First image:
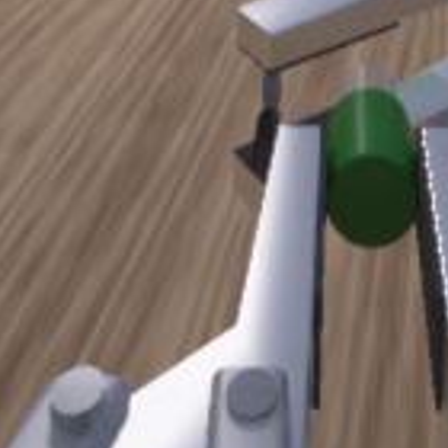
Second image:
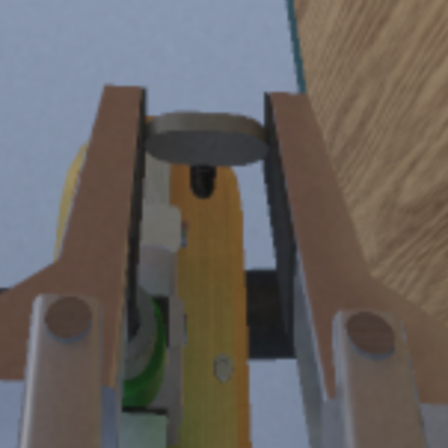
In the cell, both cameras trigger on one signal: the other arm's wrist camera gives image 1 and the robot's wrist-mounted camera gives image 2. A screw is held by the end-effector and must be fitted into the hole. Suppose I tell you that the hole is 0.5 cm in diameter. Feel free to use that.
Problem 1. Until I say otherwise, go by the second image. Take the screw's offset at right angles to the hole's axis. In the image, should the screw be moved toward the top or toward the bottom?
Bottom

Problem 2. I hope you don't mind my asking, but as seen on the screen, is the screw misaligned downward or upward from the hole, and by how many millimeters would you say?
Upward, 15.7 mm

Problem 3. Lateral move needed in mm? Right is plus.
-11.8 mm

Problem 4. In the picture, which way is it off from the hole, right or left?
right

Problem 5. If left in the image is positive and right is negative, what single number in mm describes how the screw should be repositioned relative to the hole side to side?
+11.8 mm
